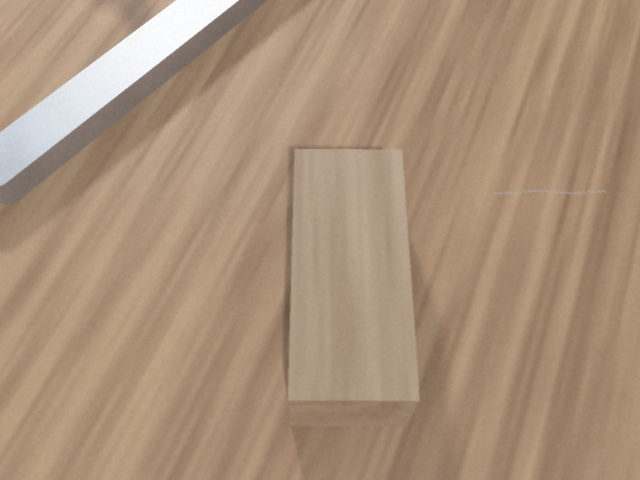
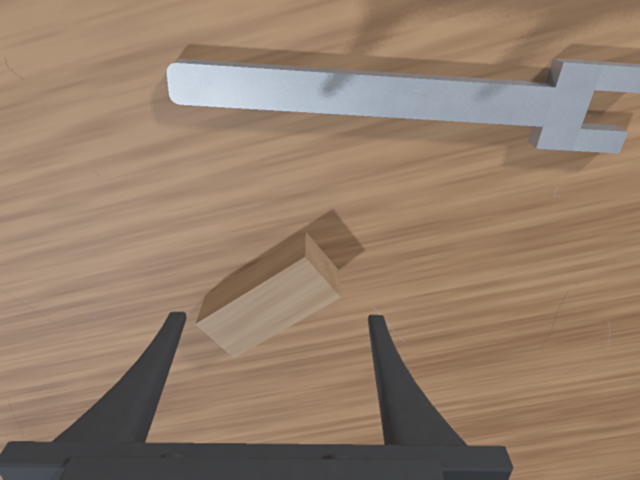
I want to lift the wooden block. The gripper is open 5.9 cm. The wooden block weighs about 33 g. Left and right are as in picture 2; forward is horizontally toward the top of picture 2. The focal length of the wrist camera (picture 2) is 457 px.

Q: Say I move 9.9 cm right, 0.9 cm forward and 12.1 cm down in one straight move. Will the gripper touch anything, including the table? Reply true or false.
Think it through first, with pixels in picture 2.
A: Path of the gripper's tip: [277, 316] to [474, 156]
Height above the table: 9.6 cm to -2.5 cm
After 12.5 cm, a finger hits the table at [507, 181].
Answer: true
